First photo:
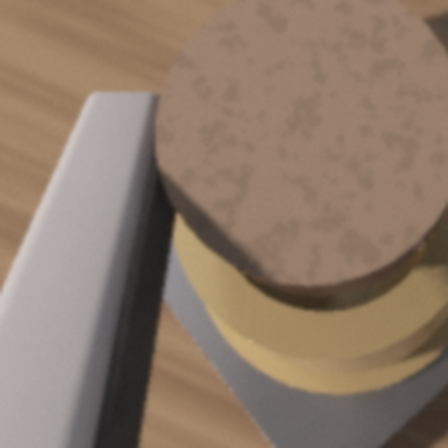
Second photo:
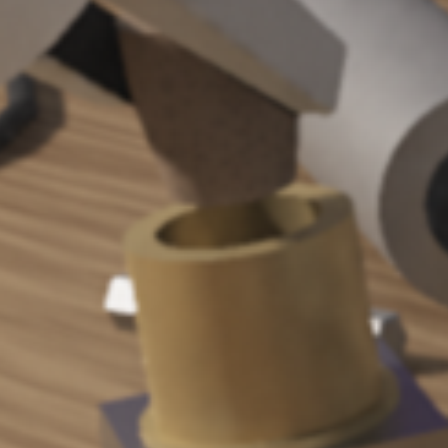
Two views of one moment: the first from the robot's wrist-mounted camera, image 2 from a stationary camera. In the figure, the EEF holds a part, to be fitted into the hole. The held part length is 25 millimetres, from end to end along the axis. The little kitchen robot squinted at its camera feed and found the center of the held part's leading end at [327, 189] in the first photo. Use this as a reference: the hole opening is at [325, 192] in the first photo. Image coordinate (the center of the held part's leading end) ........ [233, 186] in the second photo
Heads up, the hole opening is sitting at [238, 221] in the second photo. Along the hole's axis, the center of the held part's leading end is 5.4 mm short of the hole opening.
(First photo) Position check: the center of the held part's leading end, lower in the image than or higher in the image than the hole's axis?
lower
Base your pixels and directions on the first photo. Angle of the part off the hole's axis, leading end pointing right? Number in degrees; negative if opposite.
0
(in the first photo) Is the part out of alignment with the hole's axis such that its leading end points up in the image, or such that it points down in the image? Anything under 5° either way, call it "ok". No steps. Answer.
ok
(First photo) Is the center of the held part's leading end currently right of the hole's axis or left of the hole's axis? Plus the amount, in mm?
right, 0.6 mm
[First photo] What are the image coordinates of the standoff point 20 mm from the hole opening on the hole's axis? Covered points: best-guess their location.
[310, 146]
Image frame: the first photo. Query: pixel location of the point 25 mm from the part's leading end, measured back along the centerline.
[310, 123]
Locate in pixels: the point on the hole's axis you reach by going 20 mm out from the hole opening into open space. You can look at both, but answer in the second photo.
[214, 80]
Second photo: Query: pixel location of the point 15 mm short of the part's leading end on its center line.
[215, 79]
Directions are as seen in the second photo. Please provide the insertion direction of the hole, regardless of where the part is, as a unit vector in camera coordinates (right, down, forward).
[0.14, 0.95, 0.26]
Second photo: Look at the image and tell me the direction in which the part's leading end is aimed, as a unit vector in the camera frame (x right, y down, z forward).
[0.13, 0.96, 0.26]
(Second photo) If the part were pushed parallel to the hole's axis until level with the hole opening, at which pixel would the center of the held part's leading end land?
[239, 223]
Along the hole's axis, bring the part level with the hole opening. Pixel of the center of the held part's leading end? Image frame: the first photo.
[331, 199]
